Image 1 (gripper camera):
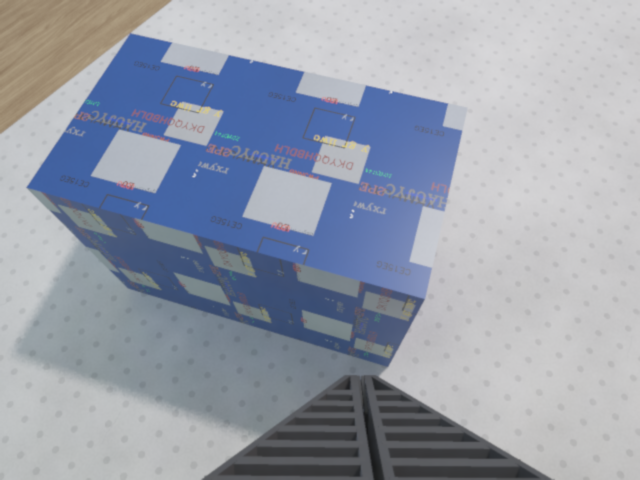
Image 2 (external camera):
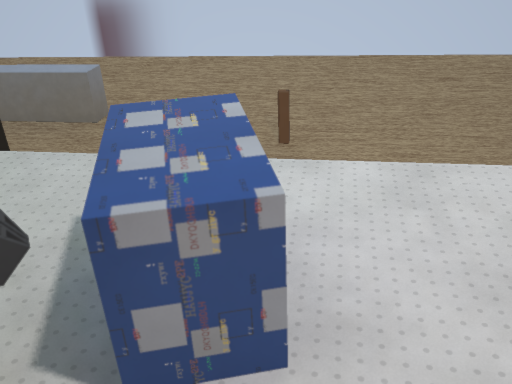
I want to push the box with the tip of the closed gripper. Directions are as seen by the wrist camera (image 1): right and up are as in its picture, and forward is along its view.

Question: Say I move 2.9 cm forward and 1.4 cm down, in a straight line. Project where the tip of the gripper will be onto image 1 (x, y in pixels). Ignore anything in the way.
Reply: [353, 414]

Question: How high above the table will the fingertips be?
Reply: 3.8 cm

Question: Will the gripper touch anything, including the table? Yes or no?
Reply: No
